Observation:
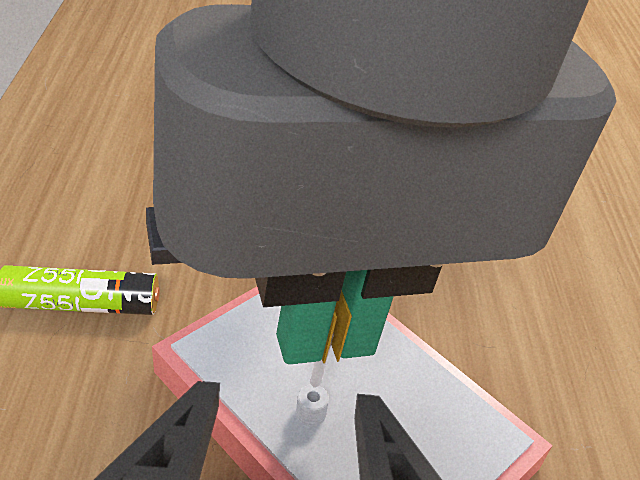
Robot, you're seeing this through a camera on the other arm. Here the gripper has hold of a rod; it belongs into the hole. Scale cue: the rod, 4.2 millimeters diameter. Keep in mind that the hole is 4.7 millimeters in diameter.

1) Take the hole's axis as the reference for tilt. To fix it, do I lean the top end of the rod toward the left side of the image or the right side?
Left side
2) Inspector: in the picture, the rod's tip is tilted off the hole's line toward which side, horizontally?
Left
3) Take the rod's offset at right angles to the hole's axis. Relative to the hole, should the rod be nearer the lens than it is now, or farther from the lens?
Nearer
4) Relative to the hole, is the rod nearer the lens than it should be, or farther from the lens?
Farther
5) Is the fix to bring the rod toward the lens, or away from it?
Toward the lens, 1.7 mm.
